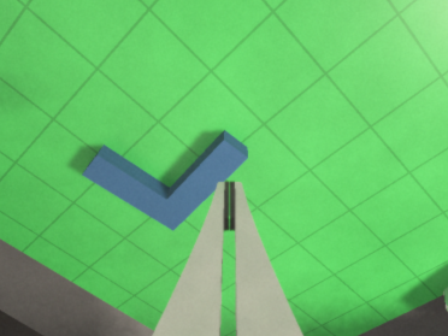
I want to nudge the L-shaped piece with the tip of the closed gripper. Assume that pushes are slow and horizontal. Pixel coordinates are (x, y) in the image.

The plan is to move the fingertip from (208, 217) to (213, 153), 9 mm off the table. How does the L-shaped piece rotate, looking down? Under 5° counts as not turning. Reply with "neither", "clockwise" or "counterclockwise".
counterclockwise

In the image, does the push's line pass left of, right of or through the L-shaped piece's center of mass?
Right of it

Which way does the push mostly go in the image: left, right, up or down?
up
